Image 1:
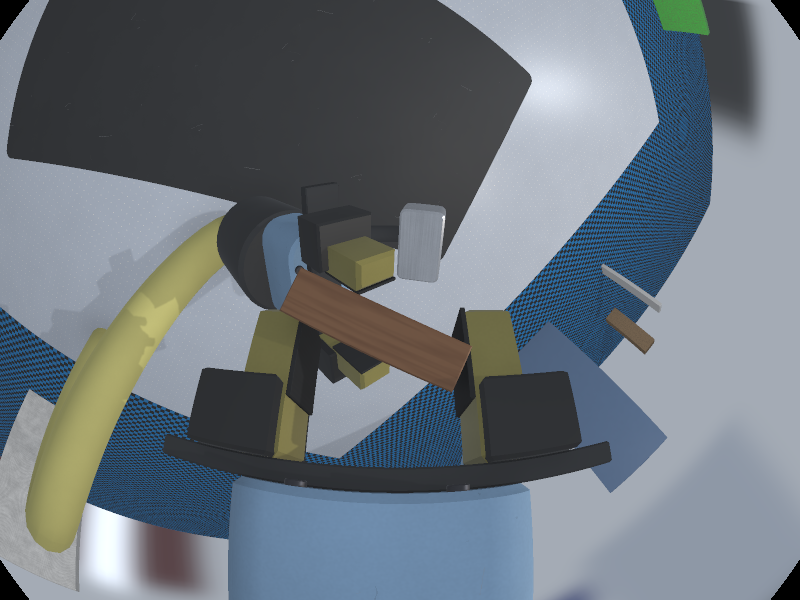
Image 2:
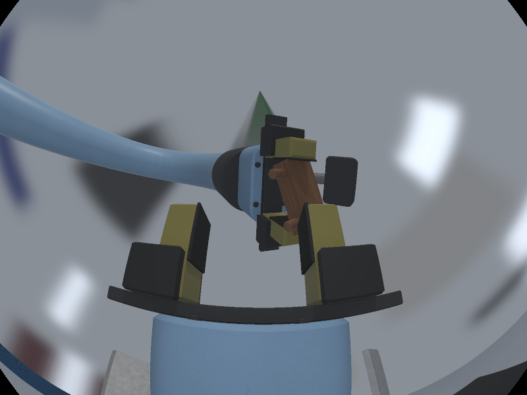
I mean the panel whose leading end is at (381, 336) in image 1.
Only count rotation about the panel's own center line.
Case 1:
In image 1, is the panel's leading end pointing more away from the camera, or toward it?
away

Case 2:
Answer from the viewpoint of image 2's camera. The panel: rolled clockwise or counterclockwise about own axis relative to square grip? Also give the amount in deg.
25° counterclockwise

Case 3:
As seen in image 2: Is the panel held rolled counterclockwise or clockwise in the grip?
counterclockwise

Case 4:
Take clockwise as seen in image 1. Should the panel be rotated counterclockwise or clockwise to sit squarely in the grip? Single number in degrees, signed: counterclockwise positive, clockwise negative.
25

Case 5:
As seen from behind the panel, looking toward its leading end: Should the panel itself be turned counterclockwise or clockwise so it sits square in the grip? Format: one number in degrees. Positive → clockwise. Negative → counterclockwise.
-25

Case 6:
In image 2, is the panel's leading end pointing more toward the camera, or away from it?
toward
